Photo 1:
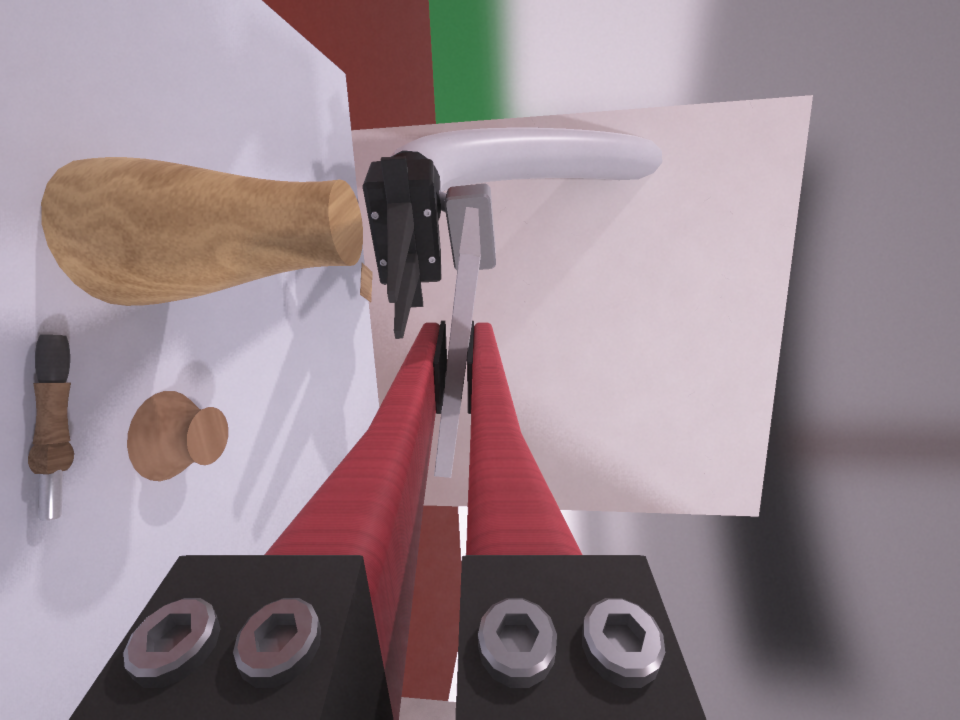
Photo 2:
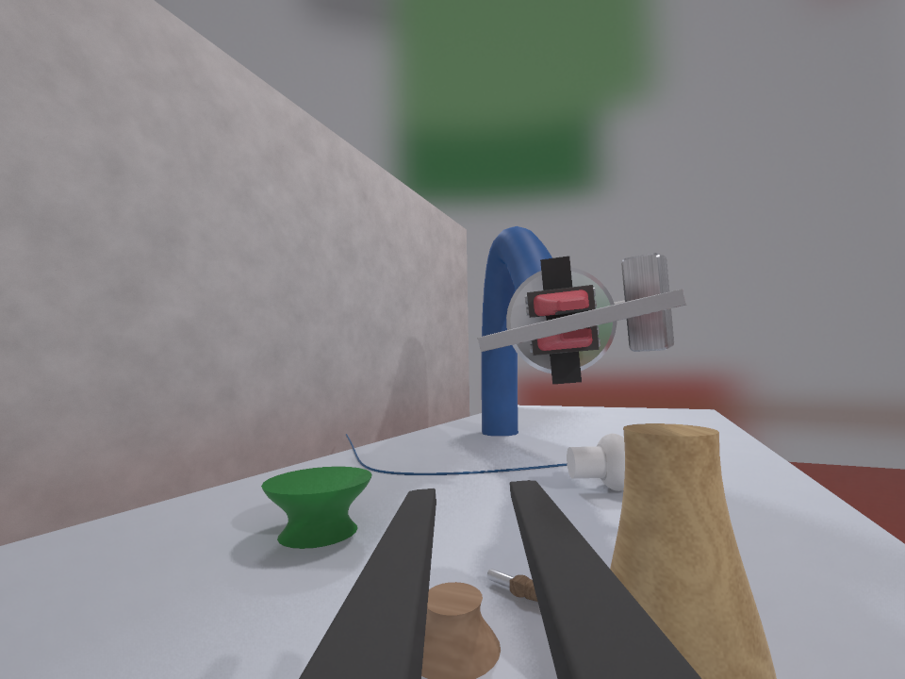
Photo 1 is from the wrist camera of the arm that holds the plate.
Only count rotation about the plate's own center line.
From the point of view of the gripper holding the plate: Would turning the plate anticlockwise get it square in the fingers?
Yes

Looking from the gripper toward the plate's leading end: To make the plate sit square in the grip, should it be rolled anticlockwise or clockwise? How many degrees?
8° anticlockwise
